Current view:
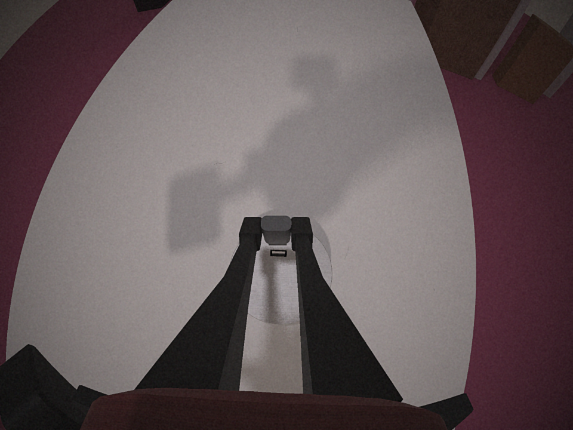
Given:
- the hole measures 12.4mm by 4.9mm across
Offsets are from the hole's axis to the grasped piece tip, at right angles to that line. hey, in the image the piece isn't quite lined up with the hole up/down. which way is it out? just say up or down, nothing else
up
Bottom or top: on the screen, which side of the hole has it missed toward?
top
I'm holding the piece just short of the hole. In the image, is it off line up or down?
up
